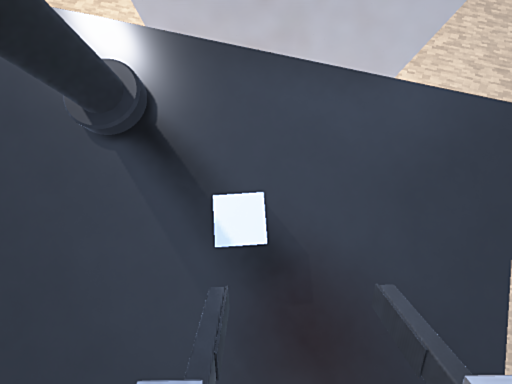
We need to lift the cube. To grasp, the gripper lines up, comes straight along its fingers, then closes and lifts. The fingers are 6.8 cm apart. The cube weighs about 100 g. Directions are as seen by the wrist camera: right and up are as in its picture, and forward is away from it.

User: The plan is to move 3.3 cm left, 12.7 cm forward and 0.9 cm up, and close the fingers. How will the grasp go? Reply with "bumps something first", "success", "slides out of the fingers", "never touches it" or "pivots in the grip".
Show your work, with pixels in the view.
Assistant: Open fingertips: (212, 230) and (277, 229)
Their height above the table: 2.6 cm
Way in: clear.
The fingers overlap it by 2.7 cm from their tips.
Width at the pads: 4.8 cm
Once gripped, the pads press on it head-on.
Weight: about 100 g
Center of mass: (241, 219)
The pads can hold that.
Answer: success

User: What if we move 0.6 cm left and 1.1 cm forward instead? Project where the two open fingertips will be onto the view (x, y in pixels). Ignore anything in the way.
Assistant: (220, 286) and (351, 284)

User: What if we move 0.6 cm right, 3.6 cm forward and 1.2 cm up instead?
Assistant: (244, 251) and (352, 249)
